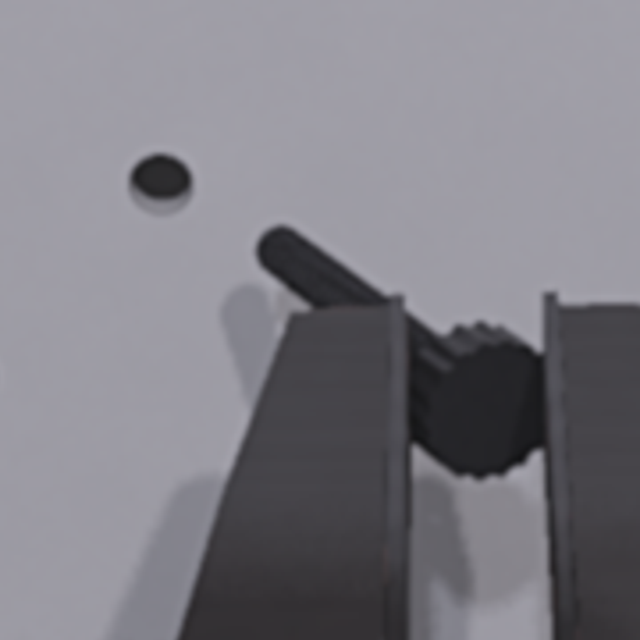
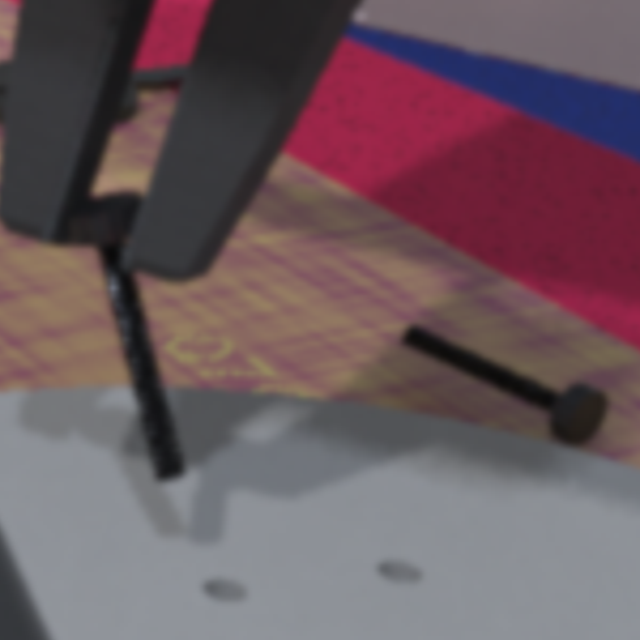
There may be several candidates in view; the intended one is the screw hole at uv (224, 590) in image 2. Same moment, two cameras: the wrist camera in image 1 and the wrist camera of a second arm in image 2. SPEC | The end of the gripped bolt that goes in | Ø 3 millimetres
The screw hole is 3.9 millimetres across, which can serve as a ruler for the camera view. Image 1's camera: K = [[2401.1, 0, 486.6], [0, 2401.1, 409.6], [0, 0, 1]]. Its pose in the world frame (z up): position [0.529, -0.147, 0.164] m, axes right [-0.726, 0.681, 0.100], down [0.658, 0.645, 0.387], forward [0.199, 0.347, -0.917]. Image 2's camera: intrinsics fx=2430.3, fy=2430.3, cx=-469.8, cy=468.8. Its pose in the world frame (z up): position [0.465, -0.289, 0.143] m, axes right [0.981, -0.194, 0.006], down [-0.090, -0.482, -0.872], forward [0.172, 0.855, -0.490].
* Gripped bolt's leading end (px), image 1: [277, 248]
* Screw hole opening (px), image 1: [161, 184]
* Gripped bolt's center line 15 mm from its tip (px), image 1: [393, 335]
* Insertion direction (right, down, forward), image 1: [-0.10, -0.39, 0.92]
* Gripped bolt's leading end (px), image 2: [171, 476]
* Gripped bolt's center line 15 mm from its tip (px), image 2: [131, 320]
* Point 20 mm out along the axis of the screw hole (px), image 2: [258, 392]
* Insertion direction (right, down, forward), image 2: [-0.01, 0.87, 0.49]
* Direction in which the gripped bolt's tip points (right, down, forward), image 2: [0.31, 0.91, 0.28]
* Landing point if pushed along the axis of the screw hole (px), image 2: [157, 564]
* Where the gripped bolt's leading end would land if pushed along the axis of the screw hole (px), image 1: [274, 197]
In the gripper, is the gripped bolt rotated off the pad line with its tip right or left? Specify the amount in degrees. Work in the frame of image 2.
27 degrees right
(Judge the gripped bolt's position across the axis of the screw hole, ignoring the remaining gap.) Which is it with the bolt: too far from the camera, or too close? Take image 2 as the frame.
Too far from the camera, 2.6 mm.
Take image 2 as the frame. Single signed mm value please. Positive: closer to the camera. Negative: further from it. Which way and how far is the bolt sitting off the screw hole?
-2.6
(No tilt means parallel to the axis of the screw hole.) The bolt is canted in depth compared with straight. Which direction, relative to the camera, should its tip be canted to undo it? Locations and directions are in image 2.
Away from the camera
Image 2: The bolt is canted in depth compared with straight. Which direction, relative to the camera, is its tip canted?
Toward the camera
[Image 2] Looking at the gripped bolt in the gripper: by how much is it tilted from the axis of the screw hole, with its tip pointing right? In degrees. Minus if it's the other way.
21
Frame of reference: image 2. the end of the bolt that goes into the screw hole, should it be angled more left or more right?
left
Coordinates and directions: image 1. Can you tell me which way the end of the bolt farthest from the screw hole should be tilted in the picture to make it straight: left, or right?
Left
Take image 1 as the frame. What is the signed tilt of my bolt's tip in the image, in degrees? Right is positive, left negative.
-22°
